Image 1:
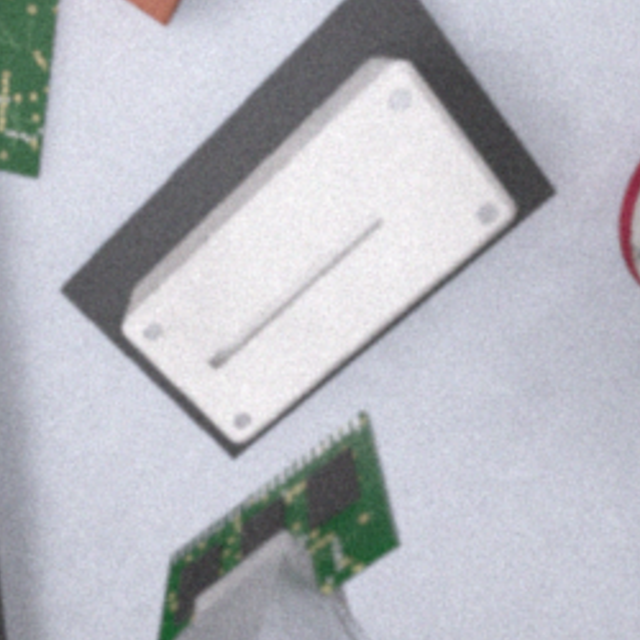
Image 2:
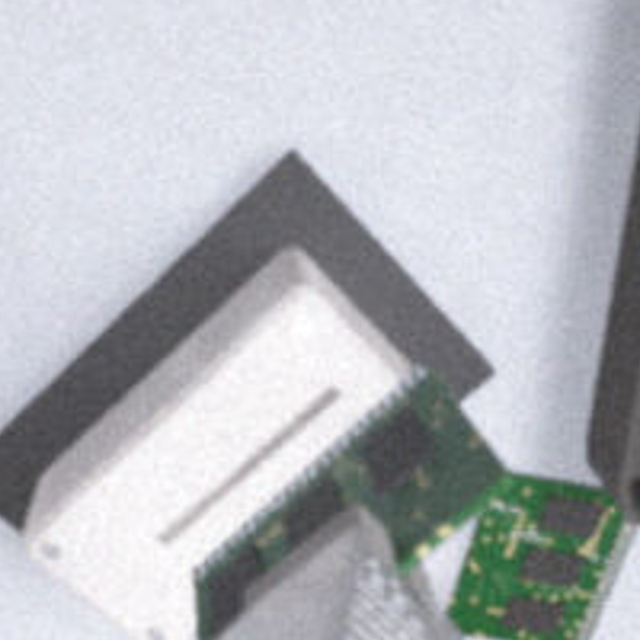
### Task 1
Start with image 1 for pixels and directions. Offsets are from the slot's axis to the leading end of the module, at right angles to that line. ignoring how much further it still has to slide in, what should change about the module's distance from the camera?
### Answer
make it closer

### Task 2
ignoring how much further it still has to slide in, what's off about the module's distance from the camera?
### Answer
it's too far

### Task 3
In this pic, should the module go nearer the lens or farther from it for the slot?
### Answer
Nearer

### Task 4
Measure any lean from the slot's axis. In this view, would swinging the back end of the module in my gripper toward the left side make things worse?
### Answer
Yes

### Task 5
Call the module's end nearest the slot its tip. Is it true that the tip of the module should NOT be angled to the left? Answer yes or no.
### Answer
no

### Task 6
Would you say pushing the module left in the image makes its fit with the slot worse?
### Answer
Yes
